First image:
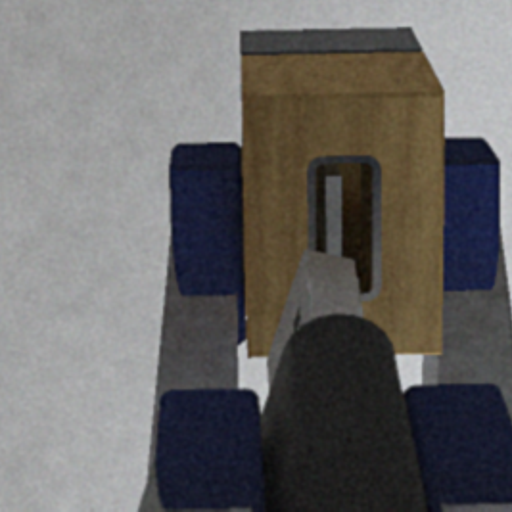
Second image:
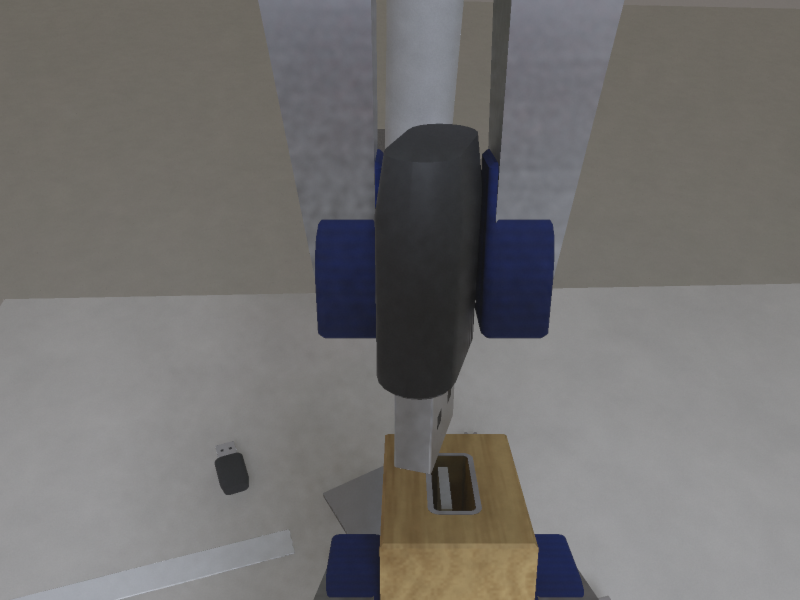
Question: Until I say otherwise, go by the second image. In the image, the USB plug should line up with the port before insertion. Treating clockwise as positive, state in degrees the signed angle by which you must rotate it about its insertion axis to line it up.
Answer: -16°
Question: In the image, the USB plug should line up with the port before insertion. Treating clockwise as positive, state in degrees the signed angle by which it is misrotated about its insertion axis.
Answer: +16°
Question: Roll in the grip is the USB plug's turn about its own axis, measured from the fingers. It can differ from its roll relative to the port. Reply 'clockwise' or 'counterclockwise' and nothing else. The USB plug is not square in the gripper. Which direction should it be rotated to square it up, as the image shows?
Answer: counterclockwise
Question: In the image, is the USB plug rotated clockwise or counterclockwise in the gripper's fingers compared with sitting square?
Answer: clockwise
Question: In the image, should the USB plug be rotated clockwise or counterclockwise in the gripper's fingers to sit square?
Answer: counterclockwise
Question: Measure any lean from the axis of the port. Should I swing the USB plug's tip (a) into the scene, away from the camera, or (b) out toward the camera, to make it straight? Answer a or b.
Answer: b
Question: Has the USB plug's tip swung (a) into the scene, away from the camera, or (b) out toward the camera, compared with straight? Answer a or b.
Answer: a
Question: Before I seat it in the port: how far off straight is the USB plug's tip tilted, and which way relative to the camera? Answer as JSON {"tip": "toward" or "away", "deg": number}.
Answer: {"tip": "away", "deg": 9}
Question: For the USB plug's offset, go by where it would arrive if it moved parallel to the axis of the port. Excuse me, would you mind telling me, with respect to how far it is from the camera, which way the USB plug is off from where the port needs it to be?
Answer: Too near the camera
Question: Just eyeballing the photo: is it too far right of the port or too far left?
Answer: It's too far left.
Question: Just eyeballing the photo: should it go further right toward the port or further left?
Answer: It should go further right.
